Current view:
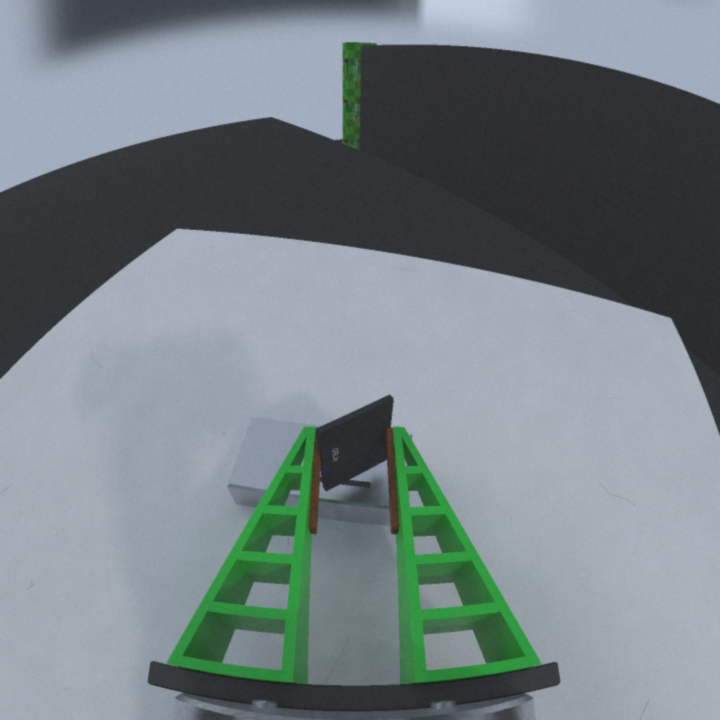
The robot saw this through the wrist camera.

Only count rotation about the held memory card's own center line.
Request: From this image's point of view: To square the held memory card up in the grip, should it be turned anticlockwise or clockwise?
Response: Clockwise

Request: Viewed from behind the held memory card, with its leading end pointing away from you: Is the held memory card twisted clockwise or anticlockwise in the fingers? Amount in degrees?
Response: Anticlockwise, 32°
